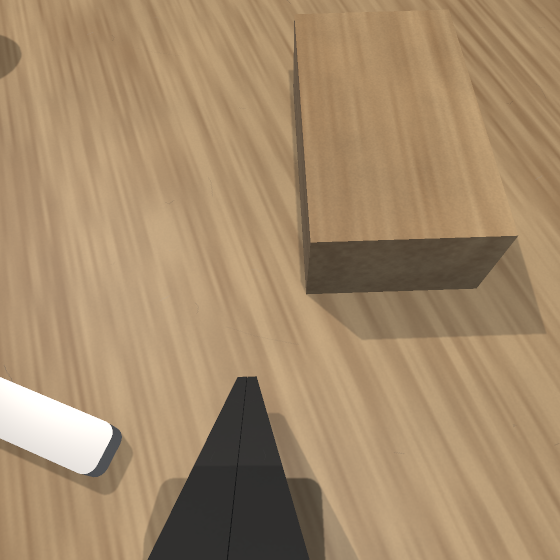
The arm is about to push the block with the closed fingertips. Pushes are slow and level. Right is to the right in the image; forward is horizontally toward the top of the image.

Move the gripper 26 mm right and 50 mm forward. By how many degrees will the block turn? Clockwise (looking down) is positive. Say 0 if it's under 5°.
0

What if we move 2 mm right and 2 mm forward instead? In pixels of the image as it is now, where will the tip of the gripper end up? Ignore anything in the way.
(254, 382)

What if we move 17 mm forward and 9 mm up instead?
(247, 326)

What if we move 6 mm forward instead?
(248, 370)

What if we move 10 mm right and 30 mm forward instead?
(281, 300)
